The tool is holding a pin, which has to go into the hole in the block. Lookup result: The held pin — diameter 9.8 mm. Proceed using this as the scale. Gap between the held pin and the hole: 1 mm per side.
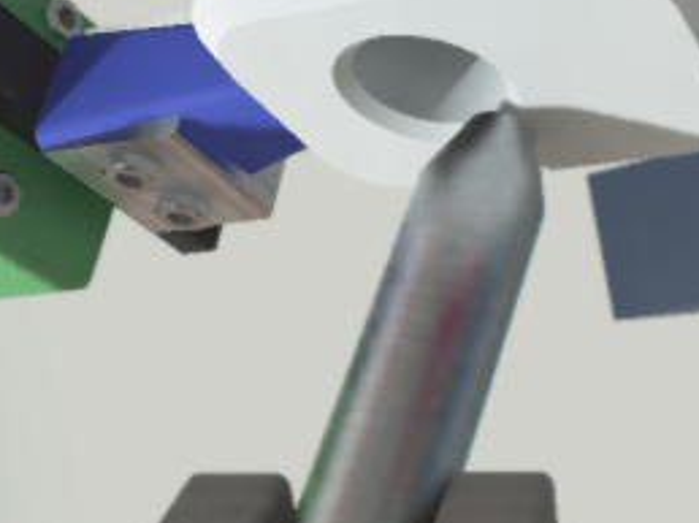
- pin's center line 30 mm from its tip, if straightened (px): [435, 502]
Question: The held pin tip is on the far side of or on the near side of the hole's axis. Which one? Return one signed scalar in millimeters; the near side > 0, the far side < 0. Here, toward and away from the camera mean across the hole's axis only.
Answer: -2.4
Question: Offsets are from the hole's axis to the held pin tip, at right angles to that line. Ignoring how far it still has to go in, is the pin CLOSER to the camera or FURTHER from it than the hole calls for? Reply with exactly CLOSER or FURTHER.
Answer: FURTHER
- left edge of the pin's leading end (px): [470, 121]
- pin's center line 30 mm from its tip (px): [381, 493]
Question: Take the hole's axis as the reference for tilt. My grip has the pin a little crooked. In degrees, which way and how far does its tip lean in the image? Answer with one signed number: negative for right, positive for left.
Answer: -7°
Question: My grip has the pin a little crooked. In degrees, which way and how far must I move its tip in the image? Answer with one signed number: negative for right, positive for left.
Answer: 7°
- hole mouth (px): [427, 92]
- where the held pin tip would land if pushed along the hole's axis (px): [504, 127]
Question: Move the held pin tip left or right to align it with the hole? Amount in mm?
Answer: left, 6.2 mm
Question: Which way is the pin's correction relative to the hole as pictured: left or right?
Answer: Left
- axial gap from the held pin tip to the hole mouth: 0.5 mm
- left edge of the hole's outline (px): [348, 75]
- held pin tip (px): [503, 132]
